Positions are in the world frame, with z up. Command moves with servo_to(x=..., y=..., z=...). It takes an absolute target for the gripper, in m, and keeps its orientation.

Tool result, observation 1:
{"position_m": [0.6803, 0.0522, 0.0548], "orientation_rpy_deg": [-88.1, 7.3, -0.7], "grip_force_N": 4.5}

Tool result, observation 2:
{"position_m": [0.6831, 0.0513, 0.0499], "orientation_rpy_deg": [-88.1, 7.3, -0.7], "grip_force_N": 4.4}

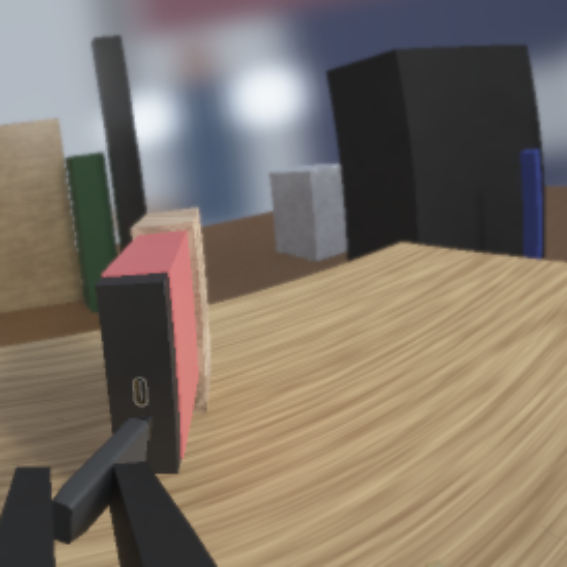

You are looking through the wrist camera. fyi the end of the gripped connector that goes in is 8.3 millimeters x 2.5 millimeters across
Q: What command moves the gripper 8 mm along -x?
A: servo_to(x=0.6751, y=0.0513, z=0.0499)
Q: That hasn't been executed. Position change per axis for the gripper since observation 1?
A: [0.0028, -0.0009, -0.0049]
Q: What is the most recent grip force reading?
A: 4.4 N
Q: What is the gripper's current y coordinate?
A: 0.0513 m
